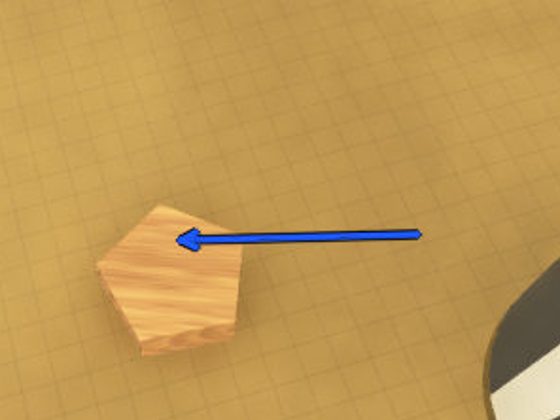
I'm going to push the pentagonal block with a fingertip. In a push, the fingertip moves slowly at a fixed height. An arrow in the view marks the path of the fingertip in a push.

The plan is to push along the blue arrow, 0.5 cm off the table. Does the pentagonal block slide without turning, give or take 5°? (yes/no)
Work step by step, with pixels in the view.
The push goes from [417, 234] to [181, 240].
In the view, it goes mostly left.
The center of mass is at [175, 282].
The push's line passes above the center of mass.
Pushing left, above the center of mass, turns it counterclockwise.
Answer: no
